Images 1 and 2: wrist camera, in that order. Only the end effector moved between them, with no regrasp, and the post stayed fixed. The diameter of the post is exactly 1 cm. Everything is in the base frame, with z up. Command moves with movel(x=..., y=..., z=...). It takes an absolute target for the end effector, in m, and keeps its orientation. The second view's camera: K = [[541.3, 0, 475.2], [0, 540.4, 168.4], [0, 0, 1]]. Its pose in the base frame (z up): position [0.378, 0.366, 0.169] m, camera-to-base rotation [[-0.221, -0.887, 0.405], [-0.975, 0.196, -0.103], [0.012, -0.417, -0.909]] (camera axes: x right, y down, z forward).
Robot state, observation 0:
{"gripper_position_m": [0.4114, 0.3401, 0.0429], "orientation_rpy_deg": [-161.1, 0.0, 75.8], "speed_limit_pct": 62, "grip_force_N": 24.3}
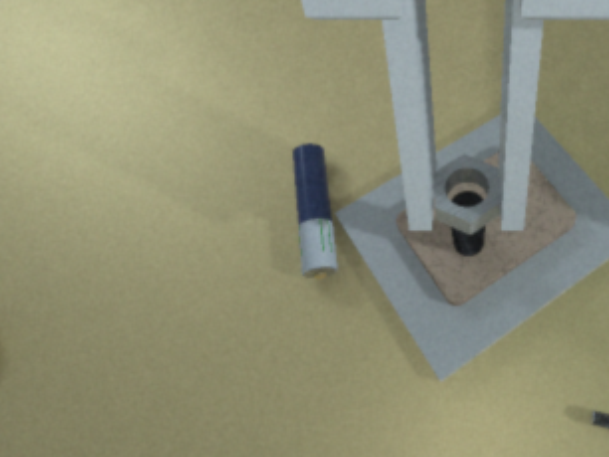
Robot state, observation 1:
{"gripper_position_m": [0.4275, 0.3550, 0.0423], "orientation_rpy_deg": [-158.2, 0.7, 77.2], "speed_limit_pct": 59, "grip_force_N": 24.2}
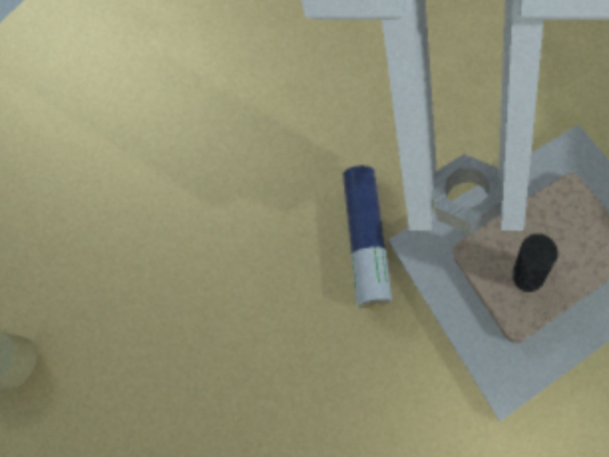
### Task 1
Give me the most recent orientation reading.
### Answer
[-158.2, 0.7, 77.2]
